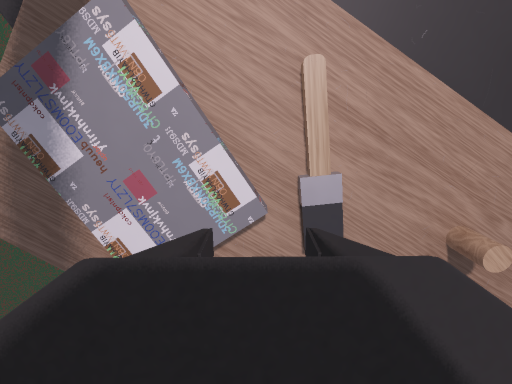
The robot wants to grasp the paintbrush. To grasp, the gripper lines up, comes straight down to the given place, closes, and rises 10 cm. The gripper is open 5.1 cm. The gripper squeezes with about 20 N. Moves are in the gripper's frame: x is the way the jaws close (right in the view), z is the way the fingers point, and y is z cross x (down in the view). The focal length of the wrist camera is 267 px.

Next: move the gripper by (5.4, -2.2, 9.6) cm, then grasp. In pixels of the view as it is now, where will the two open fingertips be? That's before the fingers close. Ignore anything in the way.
(290, 173) and (348, 173)

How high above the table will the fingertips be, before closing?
0.9 cm

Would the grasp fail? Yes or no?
No

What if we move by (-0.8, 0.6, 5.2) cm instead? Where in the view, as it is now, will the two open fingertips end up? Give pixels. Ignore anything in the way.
(213, 220) and (281, 220)

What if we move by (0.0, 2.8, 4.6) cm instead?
(225, 250) and (294, 250)
